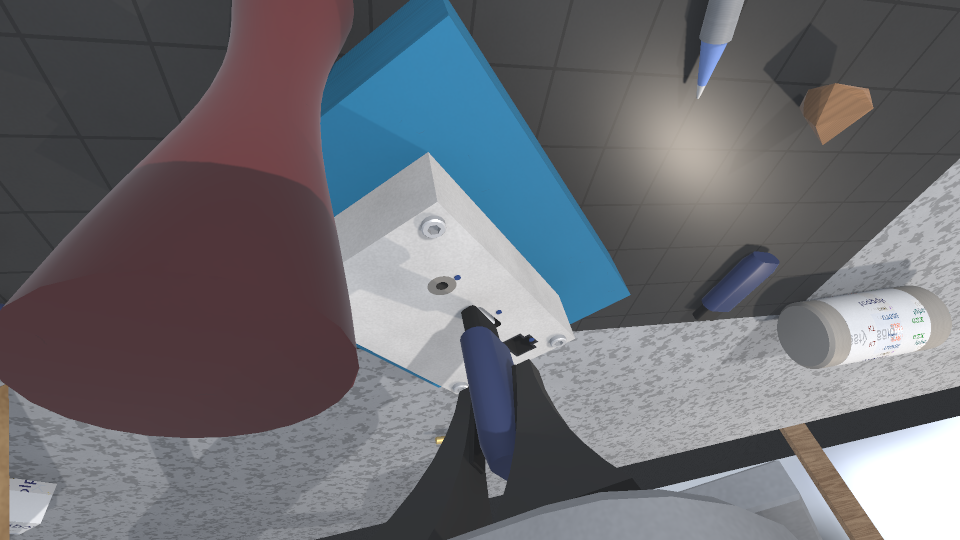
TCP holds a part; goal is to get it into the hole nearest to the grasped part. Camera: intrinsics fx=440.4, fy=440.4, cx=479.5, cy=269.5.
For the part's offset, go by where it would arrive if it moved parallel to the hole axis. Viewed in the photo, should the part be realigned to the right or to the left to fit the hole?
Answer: Right
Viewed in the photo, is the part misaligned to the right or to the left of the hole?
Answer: Left
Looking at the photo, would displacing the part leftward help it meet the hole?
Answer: No
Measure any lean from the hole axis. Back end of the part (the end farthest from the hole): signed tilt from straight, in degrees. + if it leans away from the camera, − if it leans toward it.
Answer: -11°
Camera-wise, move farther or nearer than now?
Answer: Farther
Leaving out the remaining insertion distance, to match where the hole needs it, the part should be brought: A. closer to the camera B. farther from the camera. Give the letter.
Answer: B
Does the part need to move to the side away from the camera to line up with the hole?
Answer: Yes
